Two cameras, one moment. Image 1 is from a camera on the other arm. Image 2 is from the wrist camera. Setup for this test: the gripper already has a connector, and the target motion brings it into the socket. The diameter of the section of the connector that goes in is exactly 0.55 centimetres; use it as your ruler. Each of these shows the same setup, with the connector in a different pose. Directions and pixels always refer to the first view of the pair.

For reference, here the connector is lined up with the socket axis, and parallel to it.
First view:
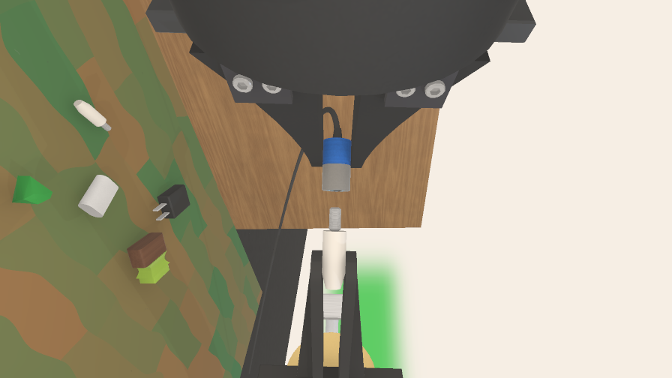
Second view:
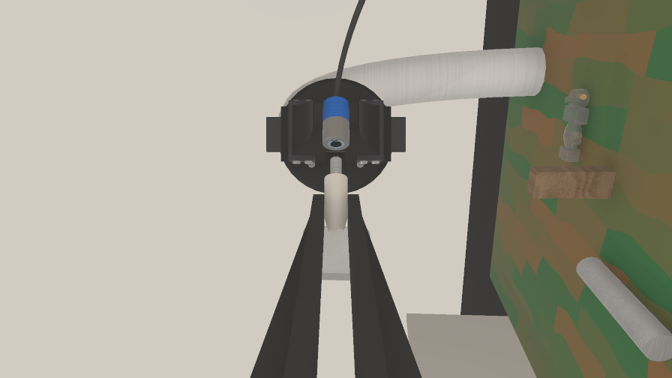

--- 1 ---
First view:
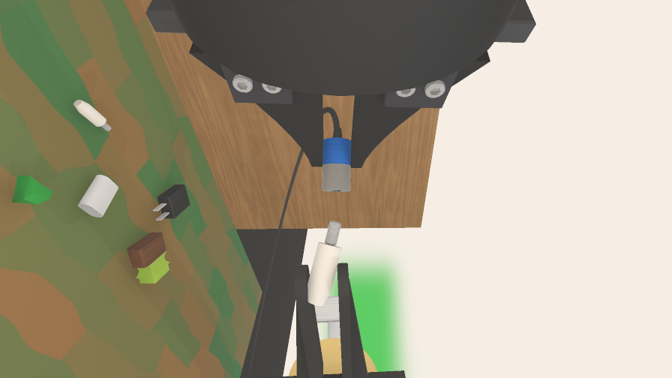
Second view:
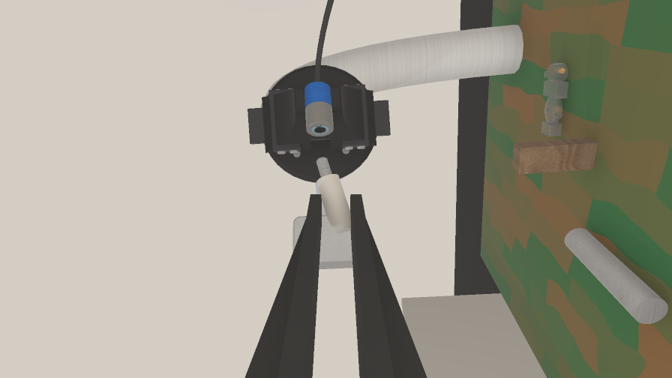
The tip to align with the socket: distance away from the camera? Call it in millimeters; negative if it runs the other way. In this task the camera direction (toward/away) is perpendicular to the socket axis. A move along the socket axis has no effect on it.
2.9
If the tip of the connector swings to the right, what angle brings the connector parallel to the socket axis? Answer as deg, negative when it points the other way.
-12
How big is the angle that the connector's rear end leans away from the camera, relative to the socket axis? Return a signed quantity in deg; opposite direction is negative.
-3
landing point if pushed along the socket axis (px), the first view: (336, 190)
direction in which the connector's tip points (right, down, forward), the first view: [0.24, -0.96, 0.13]

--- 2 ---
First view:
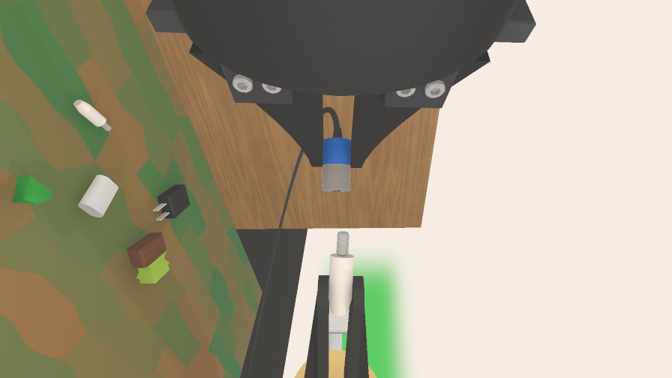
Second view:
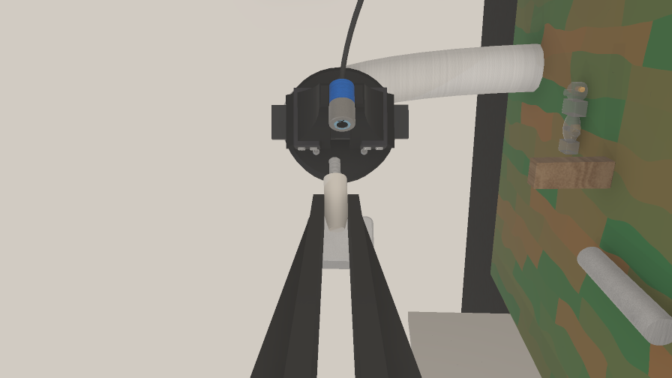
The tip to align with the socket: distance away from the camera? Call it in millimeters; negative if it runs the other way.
1.4
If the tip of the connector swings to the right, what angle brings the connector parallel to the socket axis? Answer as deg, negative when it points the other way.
-1
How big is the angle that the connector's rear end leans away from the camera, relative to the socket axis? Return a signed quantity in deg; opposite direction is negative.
2
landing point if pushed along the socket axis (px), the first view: (344, 190)
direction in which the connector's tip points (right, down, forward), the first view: [0.05, -1.00, 0.03]

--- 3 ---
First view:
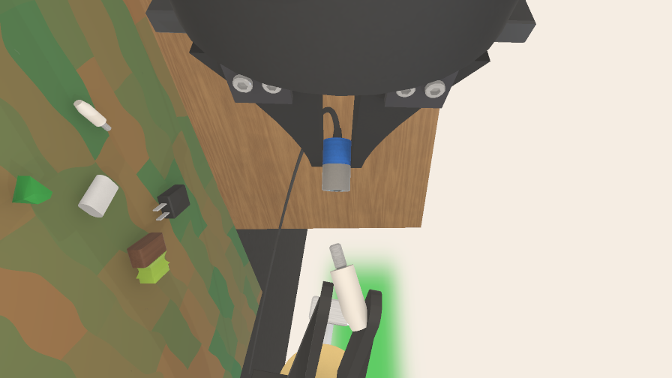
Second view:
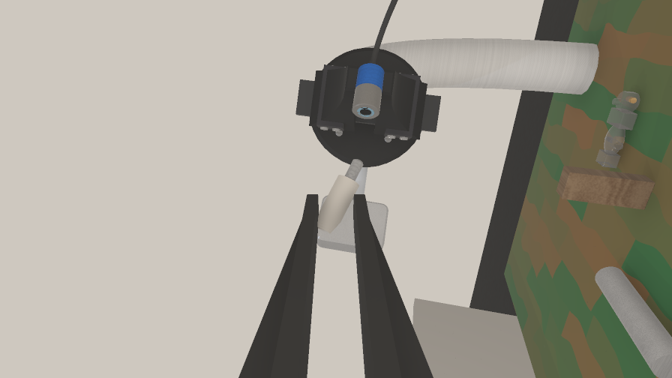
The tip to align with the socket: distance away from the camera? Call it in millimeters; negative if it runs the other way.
4.0
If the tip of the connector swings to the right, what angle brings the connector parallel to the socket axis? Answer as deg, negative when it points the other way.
19
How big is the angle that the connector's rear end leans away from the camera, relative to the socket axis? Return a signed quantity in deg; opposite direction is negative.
-7
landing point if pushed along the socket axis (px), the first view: (335, 190)
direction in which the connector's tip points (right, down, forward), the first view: [-0.29, -0.94, 0.19]
